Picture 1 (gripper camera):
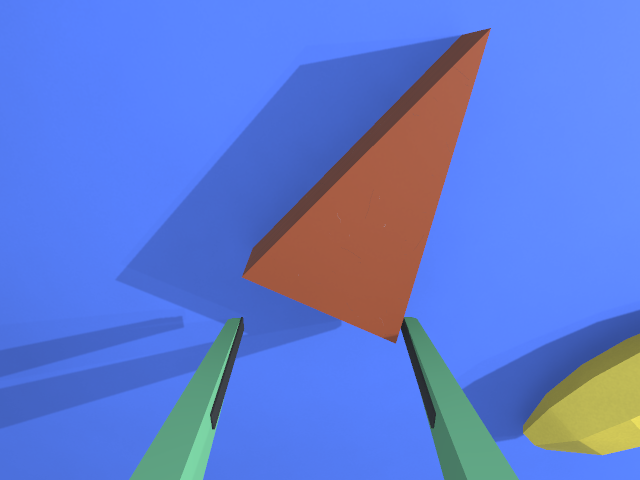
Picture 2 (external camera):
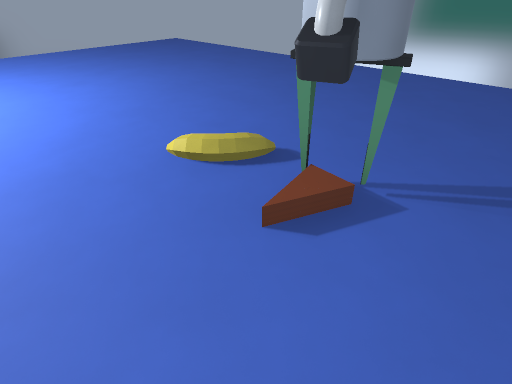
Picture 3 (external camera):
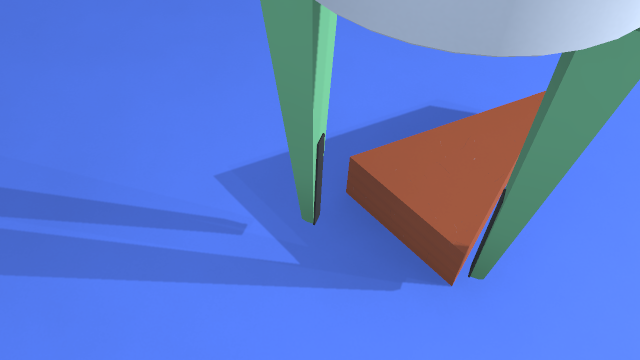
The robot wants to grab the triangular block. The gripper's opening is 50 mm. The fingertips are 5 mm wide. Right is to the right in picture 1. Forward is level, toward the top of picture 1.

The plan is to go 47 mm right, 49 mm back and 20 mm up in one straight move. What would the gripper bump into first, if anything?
Nothing
